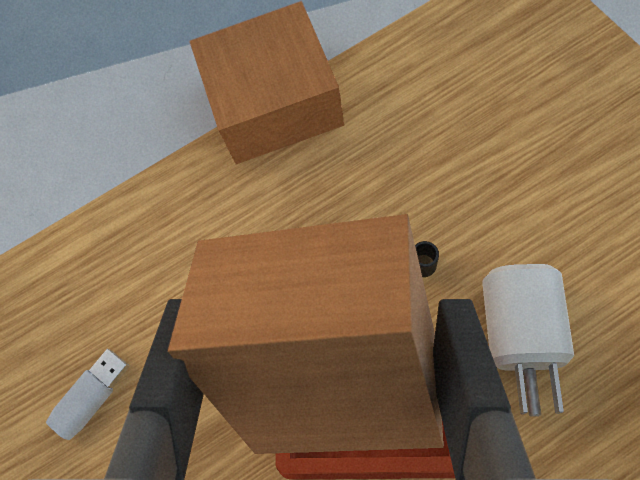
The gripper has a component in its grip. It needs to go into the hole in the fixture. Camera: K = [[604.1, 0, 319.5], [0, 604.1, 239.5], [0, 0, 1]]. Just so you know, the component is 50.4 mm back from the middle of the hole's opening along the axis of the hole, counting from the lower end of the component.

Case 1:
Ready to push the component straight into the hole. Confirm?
Not yet. Tilt the component's upper end 9° to the right and 20° toward the bottom of the picture, pivoting on its bottom. Move the component 4.1 mm to the right and 3.2 mm toward the top of the picture. Then slide it straight in.
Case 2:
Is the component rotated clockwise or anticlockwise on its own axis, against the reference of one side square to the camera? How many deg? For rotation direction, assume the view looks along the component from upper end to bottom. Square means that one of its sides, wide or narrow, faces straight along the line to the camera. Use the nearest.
26° clockwise
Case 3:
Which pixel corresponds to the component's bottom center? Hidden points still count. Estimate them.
[348, 397]
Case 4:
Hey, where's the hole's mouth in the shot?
[368, 403]
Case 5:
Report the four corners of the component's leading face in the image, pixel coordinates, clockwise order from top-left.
[269, 355], [437, 343], [443, 447], [254, 454]
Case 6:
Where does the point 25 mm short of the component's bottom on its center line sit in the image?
[326, 353]
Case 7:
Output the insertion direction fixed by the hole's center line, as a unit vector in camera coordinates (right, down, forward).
[0.11, 0.36, 0.93]
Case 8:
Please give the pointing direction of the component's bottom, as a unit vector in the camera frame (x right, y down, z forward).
[0.26, 0.65, 0.72]
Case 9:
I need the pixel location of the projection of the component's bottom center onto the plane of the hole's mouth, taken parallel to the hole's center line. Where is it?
[357, 412]
